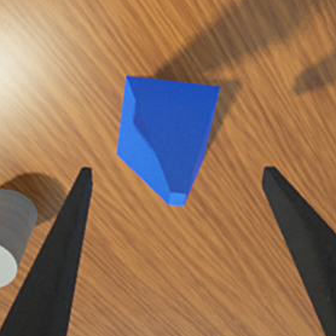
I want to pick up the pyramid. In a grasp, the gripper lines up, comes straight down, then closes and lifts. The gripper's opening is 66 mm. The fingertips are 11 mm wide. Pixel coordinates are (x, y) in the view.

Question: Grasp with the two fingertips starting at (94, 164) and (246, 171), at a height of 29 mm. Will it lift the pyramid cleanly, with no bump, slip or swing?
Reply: Yes.
